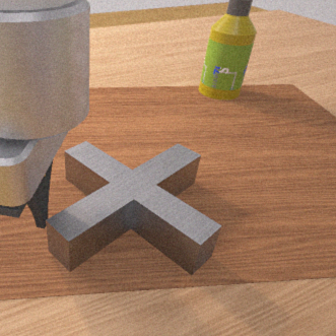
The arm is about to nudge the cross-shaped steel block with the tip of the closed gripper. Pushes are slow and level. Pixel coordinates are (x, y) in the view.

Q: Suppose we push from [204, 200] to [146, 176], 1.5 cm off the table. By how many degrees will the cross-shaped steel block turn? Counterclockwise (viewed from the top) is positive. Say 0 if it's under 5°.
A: 21
